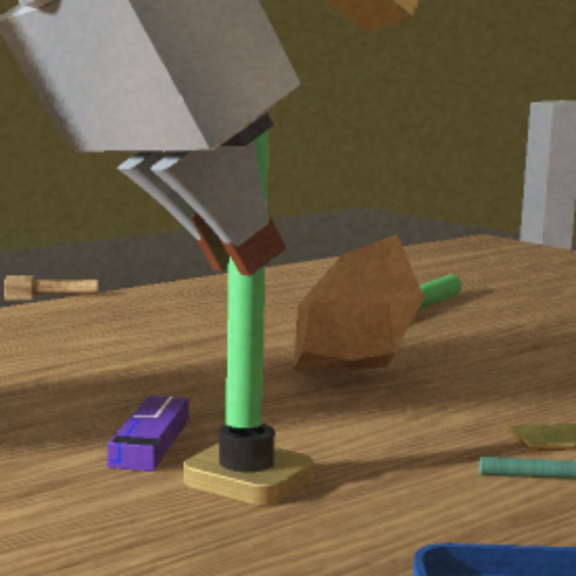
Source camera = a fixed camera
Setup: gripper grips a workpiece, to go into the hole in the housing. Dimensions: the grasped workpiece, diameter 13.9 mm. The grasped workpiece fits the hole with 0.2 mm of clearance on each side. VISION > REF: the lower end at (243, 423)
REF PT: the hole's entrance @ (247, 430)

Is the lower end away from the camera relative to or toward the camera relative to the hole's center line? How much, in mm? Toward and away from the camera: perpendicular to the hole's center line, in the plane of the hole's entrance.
Unclear from this view: probably between 4.0 mm toward and 7.0 mm away. I'd look again from closer, or from another side.
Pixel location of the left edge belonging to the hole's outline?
(228, 429)
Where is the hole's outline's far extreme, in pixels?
(247, 424)
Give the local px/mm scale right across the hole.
2.6
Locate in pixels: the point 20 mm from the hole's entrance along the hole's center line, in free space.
(247, 380)
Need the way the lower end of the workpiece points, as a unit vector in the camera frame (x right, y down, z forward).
[-0.01, 0.99, 0.15]
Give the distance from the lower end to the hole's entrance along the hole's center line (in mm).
2.2 mm
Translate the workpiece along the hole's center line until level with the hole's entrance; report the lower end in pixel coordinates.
(243, 429)
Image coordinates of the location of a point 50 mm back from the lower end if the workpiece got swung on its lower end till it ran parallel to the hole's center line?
(245, 298)
